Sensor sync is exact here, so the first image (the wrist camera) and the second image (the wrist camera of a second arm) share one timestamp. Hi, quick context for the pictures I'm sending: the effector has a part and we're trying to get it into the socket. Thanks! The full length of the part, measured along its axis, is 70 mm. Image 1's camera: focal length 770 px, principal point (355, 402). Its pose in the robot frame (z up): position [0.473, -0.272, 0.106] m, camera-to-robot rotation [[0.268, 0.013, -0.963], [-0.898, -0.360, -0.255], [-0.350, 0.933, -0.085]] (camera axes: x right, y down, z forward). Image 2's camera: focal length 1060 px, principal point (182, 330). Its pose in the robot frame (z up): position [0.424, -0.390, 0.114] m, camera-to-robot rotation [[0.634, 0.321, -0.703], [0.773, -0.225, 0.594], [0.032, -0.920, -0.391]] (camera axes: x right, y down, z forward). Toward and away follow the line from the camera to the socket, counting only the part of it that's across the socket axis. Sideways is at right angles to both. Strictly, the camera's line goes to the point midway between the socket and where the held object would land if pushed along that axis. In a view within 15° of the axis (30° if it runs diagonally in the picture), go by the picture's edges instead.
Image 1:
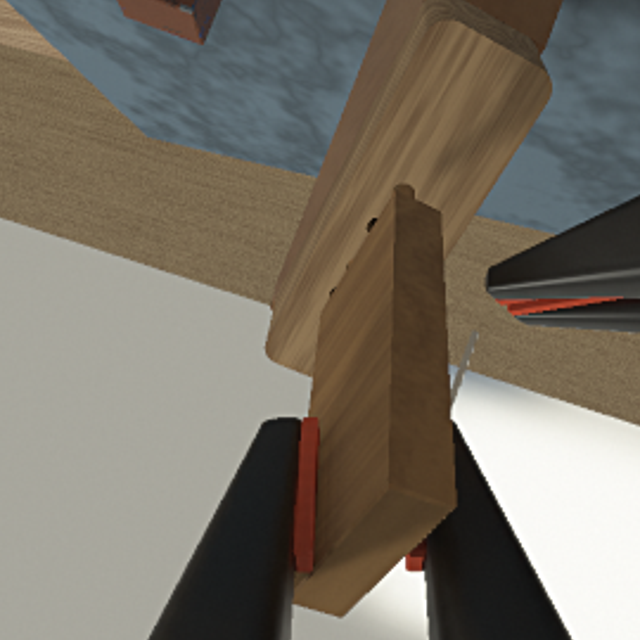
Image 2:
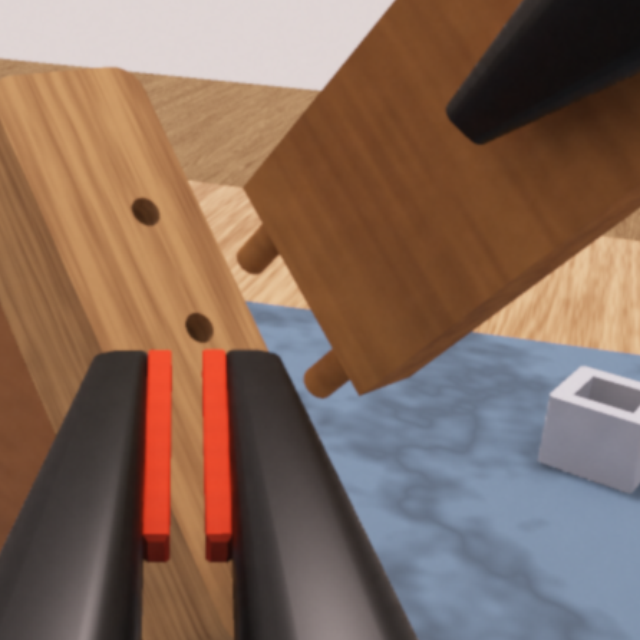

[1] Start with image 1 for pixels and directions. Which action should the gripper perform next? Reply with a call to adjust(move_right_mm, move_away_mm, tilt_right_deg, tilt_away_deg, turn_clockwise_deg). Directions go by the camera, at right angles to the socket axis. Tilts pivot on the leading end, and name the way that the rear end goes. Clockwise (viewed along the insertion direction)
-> adjust(-3.7, 14.3, 0, -6, -1)
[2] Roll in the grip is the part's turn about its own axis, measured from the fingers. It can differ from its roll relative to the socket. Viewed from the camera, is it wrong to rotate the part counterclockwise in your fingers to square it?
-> No
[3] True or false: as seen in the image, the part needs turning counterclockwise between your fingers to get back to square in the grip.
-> True
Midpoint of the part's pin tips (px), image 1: (379, 231)
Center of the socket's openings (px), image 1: (358, 262)
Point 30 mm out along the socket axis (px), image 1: (351, 347)
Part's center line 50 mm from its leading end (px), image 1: (369, 433)
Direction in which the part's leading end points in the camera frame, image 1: [0.05, -0.72, 0.69]
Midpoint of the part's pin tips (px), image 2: (281, 323)
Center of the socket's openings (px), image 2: (172, 269)
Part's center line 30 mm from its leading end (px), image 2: (422, 188)
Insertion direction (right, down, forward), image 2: [-0.49, 0.39, 0.78]
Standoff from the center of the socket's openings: 13 mm
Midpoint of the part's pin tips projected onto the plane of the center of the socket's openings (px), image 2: (229, 360)
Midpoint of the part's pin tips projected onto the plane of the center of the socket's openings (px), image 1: (380, 200)
